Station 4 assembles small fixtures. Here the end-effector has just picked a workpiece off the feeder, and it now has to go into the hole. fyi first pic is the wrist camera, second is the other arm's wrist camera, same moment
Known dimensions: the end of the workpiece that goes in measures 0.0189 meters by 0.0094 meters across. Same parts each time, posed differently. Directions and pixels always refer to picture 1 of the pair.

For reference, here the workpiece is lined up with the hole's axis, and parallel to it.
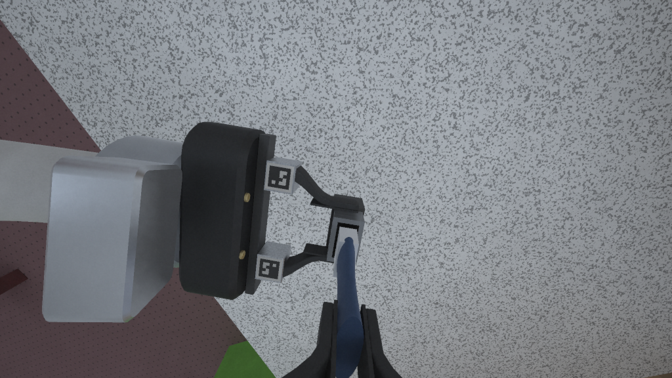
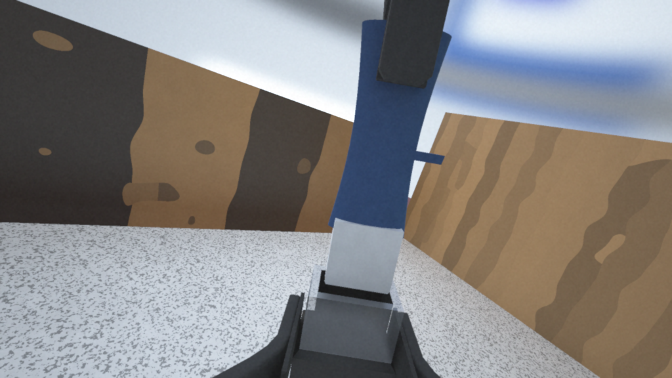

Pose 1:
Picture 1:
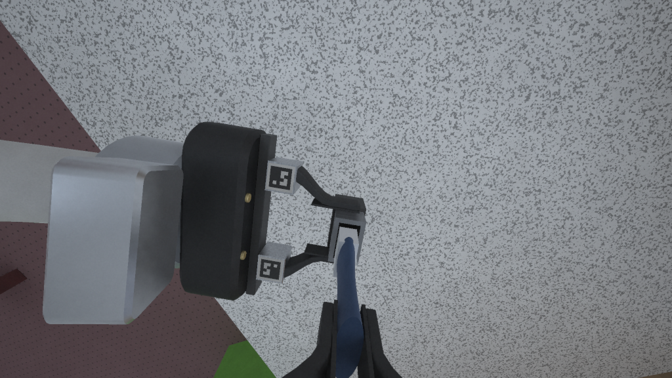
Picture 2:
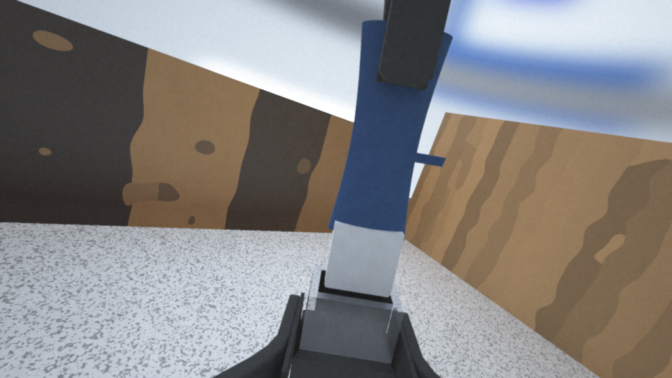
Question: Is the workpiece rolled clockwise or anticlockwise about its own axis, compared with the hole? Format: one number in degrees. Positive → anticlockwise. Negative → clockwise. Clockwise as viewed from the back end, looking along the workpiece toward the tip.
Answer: 0

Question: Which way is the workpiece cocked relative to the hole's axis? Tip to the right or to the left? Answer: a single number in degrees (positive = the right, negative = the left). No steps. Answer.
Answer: 0

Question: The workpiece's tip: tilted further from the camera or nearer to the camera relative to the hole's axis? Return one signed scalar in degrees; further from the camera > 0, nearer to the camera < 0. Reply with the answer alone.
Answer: 0

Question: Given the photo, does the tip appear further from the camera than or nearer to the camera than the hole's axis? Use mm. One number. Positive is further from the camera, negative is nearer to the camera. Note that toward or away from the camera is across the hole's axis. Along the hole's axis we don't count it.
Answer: 0

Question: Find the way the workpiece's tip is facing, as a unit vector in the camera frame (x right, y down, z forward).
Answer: [0.03, -0.23, 0.97]
